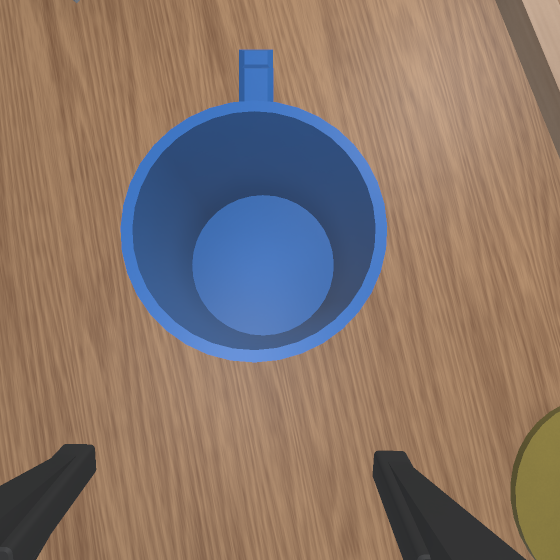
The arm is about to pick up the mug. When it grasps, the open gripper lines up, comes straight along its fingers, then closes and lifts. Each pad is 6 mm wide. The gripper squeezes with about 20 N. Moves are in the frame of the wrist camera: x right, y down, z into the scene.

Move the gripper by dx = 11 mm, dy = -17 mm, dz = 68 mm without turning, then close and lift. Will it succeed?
No

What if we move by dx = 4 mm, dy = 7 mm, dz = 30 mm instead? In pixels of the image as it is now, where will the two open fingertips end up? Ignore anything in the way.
[148, 438] and [362, 442]

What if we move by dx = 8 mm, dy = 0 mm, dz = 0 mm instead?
[125, 458] and [401, 463]

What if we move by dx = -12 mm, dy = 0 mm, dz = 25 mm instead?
[96, 423] and [319, 428]

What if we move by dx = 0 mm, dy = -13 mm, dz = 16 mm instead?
[120, 395] and [360, 400]

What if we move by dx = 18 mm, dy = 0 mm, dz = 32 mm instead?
[187, 416] and [398, 421]
